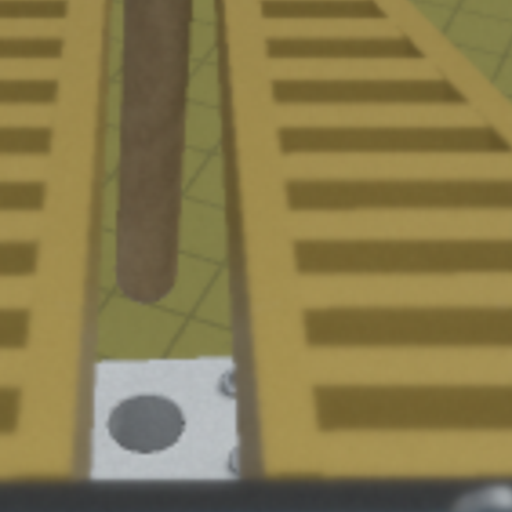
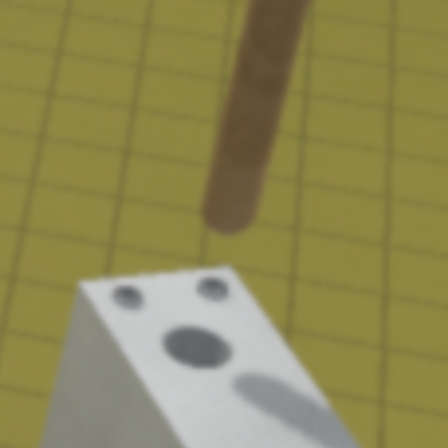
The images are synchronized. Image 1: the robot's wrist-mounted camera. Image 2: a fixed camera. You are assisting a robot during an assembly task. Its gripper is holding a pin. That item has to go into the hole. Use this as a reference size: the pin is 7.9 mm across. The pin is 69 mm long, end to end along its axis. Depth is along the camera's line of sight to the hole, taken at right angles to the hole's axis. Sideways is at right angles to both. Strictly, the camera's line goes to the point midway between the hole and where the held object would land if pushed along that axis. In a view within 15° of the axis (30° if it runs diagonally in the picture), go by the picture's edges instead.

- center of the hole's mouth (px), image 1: (146, 422)
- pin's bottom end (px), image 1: (145, 295)
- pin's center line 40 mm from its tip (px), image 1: (157, 26)
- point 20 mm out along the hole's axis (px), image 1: (145, 306)
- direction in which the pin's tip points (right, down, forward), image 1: [-0.05, 0.90, 0.44]
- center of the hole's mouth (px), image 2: (197, 346)
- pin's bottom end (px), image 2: (223, 230)
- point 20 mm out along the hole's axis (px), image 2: (228, 235)
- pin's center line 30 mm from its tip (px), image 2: (268, 43)
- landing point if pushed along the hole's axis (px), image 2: (191, 347)
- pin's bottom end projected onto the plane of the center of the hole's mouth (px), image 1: (145, 416)
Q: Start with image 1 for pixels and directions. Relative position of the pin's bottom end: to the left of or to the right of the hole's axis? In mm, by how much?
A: 0.0 mm
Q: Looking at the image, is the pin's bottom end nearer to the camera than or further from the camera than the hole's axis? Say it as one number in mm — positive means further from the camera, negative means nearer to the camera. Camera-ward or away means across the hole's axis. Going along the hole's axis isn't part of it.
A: +1.0
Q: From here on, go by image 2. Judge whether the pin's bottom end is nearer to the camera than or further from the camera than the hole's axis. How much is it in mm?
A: nearer, 0.5 mm
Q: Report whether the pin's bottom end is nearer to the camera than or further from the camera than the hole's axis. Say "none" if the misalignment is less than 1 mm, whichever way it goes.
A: none
